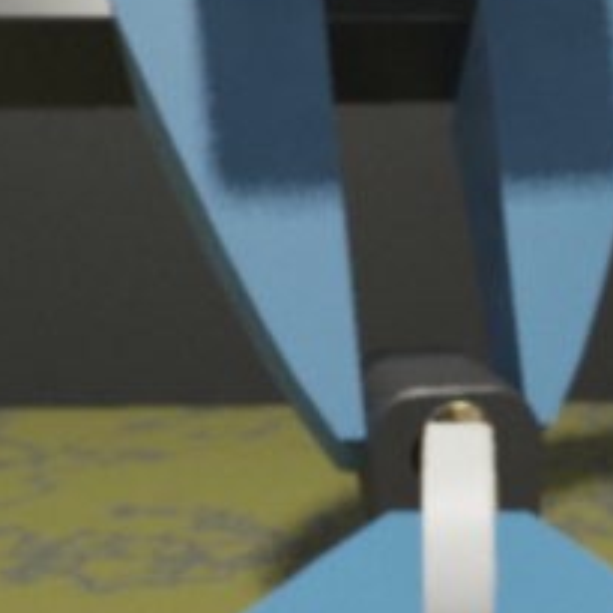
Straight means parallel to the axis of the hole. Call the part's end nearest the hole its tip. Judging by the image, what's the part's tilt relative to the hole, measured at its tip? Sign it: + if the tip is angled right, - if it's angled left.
9°

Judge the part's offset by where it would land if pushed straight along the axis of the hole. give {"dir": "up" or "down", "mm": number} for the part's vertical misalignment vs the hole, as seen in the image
{"dir": "up", "mm": 6.5}

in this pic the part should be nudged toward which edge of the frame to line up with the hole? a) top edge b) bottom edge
b

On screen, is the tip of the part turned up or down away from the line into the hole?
up

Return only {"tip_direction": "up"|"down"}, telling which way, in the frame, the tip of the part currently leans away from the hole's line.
{"tip_direction": "up"}

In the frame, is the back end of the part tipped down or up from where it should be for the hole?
down
